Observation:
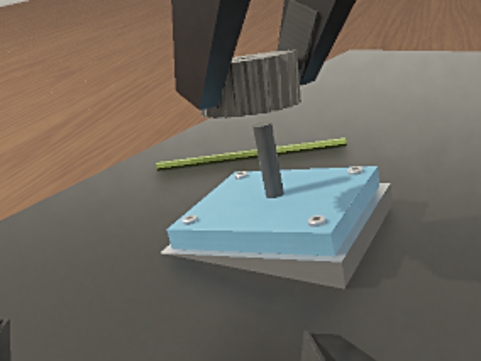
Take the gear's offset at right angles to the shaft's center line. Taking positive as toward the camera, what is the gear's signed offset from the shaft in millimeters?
+20.8 mm
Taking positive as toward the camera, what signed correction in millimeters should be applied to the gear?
-20.8 mm
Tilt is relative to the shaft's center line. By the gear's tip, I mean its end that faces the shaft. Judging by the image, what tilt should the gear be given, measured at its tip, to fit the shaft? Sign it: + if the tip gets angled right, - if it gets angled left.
4°
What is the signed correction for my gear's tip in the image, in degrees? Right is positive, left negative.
4°
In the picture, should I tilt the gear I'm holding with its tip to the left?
No
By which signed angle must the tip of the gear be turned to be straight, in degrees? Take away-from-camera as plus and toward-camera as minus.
+4°
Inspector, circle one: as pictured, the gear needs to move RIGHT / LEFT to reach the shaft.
Right
